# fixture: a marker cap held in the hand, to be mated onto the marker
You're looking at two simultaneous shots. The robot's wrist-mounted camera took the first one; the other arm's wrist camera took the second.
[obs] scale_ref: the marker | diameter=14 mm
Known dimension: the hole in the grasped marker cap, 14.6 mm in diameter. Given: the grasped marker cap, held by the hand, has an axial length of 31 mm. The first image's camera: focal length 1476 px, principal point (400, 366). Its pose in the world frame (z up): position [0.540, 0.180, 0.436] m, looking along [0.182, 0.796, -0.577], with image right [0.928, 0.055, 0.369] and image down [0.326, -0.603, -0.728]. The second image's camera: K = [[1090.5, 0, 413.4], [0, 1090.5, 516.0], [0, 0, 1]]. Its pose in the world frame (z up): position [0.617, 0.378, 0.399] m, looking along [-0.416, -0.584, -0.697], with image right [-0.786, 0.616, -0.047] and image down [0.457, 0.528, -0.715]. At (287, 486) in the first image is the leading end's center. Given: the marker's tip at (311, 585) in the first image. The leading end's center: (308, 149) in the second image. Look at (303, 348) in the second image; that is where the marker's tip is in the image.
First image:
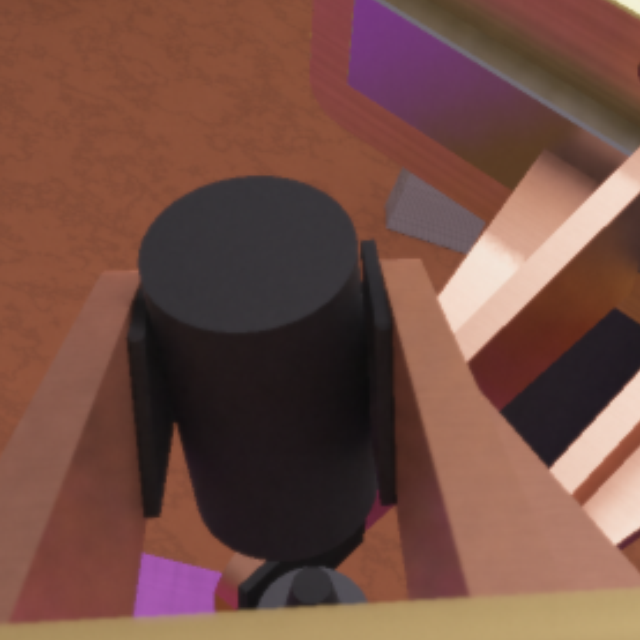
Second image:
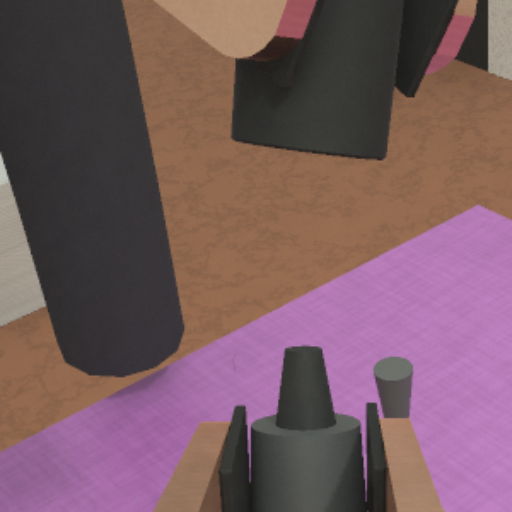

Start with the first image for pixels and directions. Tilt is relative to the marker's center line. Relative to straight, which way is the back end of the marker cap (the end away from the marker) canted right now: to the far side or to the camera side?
Far side

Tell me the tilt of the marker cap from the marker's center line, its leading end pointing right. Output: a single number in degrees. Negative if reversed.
3.3

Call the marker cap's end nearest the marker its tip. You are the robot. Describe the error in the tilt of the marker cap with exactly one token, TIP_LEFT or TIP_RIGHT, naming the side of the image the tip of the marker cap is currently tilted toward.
TIP_RIGHT

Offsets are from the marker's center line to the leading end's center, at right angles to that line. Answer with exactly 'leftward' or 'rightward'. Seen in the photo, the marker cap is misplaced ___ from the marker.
leftward

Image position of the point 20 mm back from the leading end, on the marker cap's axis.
(263, 343)

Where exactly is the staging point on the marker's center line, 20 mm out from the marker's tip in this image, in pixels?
(307, 492)

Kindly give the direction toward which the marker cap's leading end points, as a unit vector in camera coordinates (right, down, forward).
[0.04, 0.65, 0.76]

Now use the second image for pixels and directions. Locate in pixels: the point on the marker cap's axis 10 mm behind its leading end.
(317, 50)

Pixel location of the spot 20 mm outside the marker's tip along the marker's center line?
(296, 163)

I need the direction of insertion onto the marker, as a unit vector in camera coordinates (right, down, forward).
[0.00, 0.95, 0.31]

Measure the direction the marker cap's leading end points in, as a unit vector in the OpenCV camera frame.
[-0.13, 0.93, 0.34]

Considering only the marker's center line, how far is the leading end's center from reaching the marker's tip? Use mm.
21 mm

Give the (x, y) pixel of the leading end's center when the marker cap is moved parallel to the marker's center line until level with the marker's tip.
(315, 346)

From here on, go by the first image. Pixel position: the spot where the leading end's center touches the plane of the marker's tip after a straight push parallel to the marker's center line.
(294, 585)

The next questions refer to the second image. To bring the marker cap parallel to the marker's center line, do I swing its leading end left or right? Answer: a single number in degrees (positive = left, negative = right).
-7.2

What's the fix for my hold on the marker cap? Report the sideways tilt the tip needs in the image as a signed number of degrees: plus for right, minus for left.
7.2°
